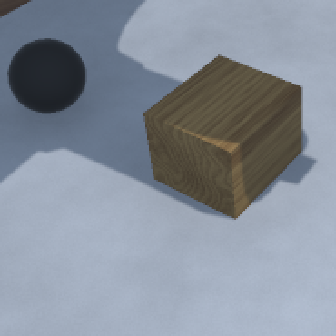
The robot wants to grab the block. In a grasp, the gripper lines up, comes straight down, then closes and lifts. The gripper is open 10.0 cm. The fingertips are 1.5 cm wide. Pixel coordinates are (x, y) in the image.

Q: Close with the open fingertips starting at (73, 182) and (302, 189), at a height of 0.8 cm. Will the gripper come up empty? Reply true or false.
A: true
